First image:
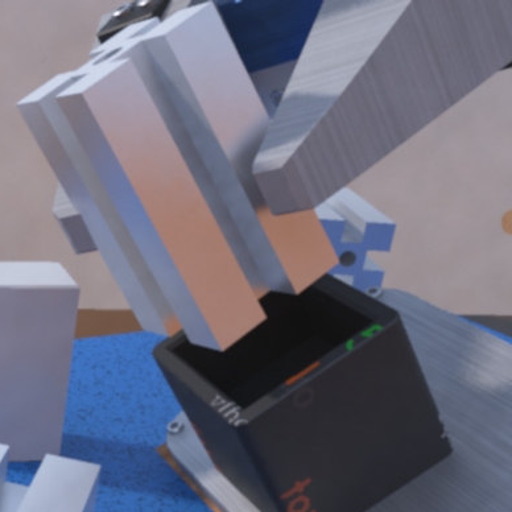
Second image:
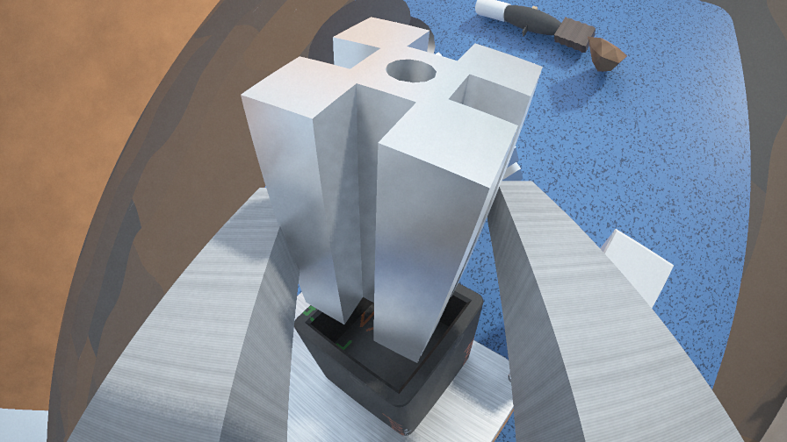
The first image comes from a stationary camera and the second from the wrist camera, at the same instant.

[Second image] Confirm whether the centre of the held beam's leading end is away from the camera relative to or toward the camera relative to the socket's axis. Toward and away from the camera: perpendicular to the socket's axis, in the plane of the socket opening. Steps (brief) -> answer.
The second image: tip at (390, 283), socket at (388, 313)
The first image: tip at (236, 297), socket at (265, 333)
Let g be the gap along the axis, d the offset away from the second image's camera, and s the offset to the right in the second image
s ≈ 1.6 mm
In the second image it looks 7.2 mm out along the axis: 0.51 g + 0.86 d - 0.01 s = 7.2
In the first image it looks 9.1 mm out along the axis: 0.81 g - 0.53 d + 0.26 s = 9.1
Solving: g = 11.7 mm, d = 1.5 mm
Answer: Away
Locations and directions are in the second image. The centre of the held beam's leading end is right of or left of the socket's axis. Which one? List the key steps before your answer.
Tip at (390, 283), socket at (388, 313)
Gap along the axis ≈ 11.6 mm
Pushed straight in, it lands at (393, 307)
Its miss has a component of 5.8 px right
Scale that way ≈ 3.68 px/mm
Offset = 5.8 / 3.68 = 1.6 mm
Answer: Right
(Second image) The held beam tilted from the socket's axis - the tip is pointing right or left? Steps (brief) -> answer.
Tip at (390, 283)
50 mm back along its center line: (407, 110)
If it were straight, that would be at (365, 89)
The difference has a component of 35.9 px right
At about 6.87 px/mm, that's 35.9 / 6.87 = 5.2 mm
Its back end leans asin(5.2 / 50) = 6° that way, so its tip points left
Answer: Left
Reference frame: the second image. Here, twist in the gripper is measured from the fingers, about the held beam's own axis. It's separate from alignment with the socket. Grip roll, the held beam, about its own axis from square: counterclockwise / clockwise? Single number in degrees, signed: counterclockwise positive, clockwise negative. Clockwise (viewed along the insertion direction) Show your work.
Across its tip, its midline runs from (339, 257) to (444, 310)
Square in the fingers, that would run from (329, 281) to (449, 283)
So it's rolled about 29° clockwise
Answer: -29
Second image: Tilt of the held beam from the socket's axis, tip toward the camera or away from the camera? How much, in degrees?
Away, 9°
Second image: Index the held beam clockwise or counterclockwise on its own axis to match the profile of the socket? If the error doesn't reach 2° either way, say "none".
Clockwise
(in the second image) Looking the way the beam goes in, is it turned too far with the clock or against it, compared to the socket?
Against it
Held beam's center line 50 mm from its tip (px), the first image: (123, 85)
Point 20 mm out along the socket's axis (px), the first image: (229, 260)
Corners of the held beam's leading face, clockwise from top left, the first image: (143, 330), (247, 252), (339, 261), (222, 351)
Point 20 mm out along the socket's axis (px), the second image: (381, 268)
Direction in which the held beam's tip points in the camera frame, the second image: [-0.05, 0.61, 0.79]
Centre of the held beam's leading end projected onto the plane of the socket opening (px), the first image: (256, 339)
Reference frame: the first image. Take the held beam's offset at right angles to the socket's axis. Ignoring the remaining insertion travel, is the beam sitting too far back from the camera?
No.
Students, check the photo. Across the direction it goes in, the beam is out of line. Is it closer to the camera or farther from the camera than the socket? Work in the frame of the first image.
Closer
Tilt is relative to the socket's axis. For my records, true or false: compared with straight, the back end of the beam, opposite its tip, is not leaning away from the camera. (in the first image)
False
